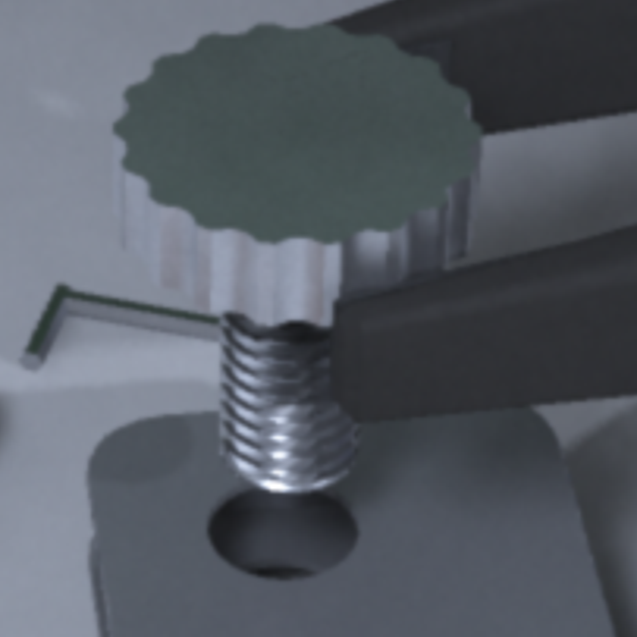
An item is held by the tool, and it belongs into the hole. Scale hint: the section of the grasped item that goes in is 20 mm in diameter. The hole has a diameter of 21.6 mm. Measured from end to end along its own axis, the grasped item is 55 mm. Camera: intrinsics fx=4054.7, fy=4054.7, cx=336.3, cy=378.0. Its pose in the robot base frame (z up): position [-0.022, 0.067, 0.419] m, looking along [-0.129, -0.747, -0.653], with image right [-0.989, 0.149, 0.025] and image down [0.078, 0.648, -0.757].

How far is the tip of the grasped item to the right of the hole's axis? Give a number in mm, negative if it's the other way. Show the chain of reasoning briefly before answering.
Bottom at (289, 448), hole at (283, 527)
Gap along the axis ≈ 14.7 mm
Pushed straight in, it lands at (287, 526)
Its miss has a component of 3.9 px right
Scale that way ≈ 7.08 px/mm
Offset = 3.9 / 7.08 = 0.6 mm
Answer: 0.6
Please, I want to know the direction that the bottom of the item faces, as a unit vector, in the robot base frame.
[0.00, 0.00, -1.00]
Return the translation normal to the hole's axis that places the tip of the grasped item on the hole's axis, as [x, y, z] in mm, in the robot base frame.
[0.6, 0.1, 0.0]
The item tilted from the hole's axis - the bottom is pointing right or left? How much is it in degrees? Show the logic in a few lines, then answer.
Bottom at (289, 448)
50 mm back along its center line: (296, 162)
If it were straight, that would be at (295, 163)
The difference has a component of 1.0 px right
At about 7.65 px/mm, that's 1.0 / 7.65 = 0.1 mm
Its rear end leans asin(0.1 / 50) = 0° that way
Answer: 0 deg
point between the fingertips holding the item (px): (267, 240)
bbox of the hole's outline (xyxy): [207, 476, 359, 579]
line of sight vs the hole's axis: 47 deg
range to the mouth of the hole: 57.3 cm
